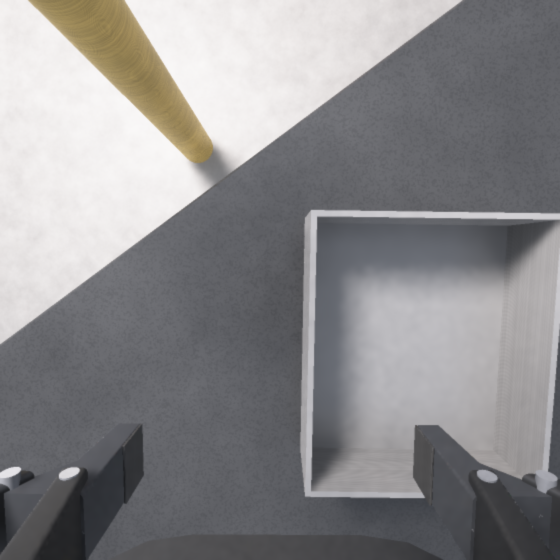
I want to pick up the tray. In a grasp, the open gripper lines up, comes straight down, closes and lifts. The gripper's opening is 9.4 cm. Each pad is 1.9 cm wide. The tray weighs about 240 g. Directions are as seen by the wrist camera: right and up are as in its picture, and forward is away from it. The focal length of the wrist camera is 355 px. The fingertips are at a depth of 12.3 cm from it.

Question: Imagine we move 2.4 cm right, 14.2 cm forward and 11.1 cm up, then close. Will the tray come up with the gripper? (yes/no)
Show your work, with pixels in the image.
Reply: Open fingertips: (248, 211) and (373, 211)
Their height above the table: 2.9 cm
Way in: a finger hits the tray at (385, 217).
Answer: no

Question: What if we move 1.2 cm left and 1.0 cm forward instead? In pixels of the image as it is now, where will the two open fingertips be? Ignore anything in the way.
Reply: (122, 436) and (372, 438)

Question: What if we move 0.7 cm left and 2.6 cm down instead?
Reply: (122, 524) and (392, 526)

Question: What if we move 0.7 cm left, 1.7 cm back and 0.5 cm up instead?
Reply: (99, 460) and (411, 462)

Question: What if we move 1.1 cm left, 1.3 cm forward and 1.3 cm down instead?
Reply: (127, 467) and (371, 469)

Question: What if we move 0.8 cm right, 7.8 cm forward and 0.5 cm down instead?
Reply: (210, 392) and (375, 393)

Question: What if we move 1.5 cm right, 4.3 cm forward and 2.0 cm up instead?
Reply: (210, 362) and (410, 363)

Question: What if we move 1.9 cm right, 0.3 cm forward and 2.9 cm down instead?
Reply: (200, 526) and (464, 528)
